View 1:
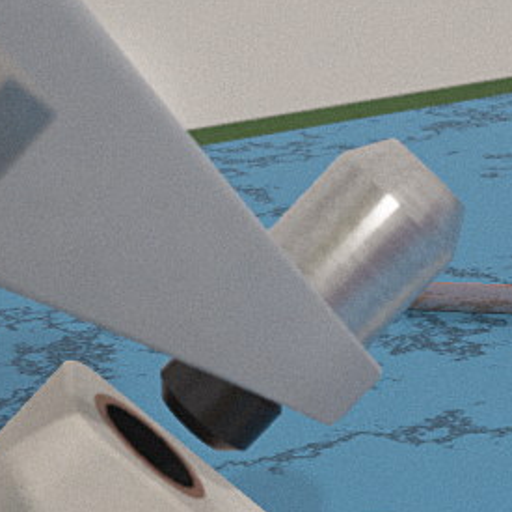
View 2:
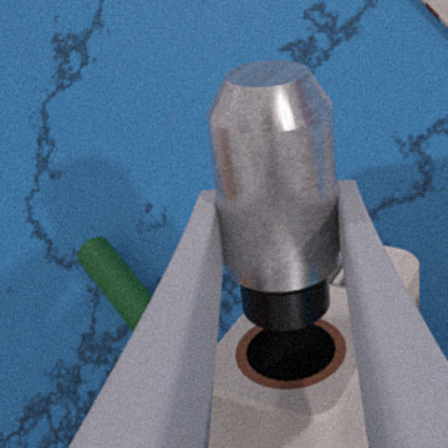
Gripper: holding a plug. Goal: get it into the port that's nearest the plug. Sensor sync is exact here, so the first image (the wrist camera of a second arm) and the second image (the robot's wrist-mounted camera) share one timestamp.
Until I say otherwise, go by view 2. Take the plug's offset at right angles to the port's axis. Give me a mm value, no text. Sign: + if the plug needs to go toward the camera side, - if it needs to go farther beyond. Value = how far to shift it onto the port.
3.4
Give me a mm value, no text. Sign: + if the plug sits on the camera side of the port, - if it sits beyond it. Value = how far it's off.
-3.4
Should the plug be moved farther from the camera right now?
No
